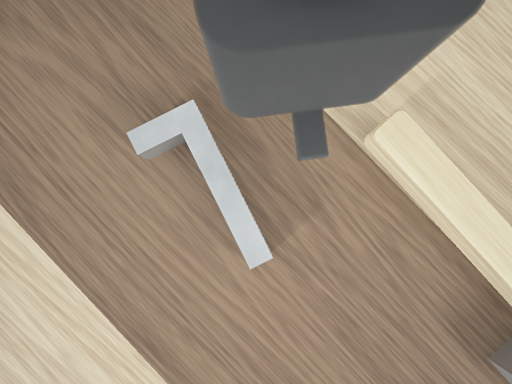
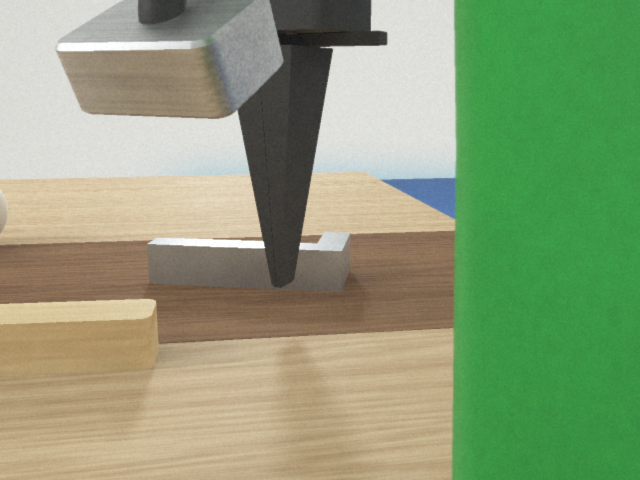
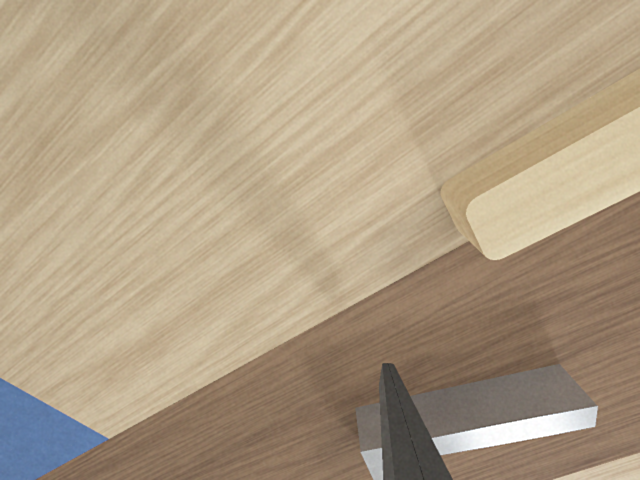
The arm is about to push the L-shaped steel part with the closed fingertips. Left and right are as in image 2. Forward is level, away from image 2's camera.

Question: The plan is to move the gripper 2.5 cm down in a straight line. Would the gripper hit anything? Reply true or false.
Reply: true
